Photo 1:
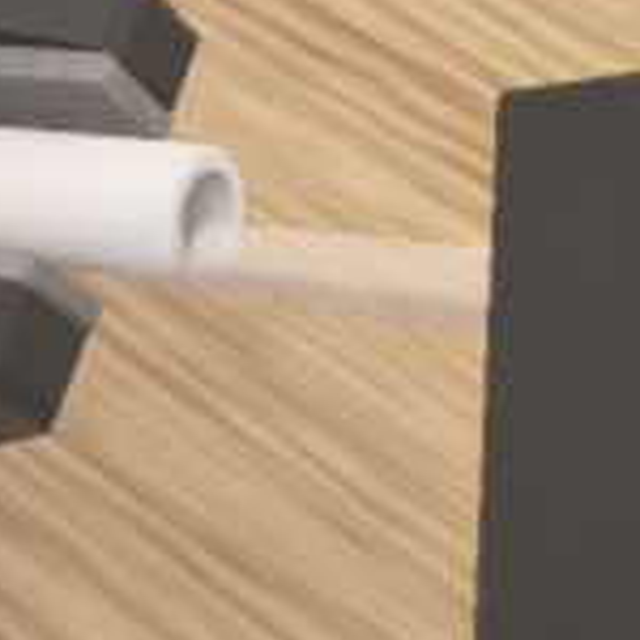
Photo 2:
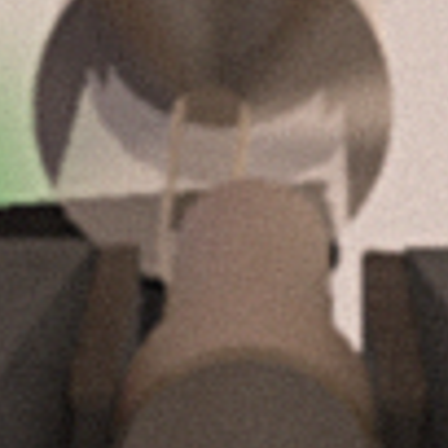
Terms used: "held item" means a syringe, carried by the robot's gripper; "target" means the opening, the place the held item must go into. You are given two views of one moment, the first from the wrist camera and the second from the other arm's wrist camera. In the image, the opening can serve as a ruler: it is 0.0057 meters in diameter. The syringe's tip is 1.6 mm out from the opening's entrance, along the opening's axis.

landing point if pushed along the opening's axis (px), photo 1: (185, 254)
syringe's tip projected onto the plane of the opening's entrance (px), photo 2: (194, 269)

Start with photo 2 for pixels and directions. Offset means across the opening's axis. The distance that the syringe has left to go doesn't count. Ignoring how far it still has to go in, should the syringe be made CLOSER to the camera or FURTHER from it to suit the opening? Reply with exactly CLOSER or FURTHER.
CLOSER

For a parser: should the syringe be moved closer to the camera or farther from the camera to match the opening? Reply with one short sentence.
It should be moved closer to the camera.
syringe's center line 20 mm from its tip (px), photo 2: (210, 130)
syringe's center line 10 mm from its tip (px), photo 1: (356, 276)
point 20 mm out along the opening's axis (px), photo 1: (498, 245)
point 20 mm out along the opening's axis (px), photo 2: (253, 150)
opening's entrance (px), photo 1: (208, 215)

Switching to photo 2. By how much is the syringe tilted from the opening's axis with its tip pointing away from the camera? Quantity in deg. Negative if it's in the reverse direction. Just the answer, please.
+5

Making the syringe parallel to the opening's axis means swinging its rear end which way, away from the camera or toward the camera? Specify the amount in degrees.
away, 5 degrees
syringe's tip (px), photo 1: (206, 256)
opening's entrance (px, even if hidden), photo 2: (251, 254)
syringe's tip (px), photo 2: (195, 259)
